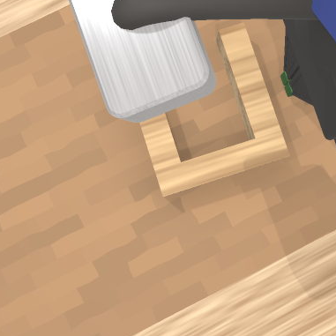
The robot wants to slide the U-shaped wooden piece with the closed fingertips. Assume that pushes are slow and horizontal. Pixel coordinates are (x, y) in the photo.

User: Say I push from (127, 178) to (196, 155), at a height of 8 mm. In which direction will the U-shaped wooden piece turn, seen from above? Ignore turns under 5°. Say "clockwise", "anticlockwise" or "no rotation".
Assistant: anticlockwise
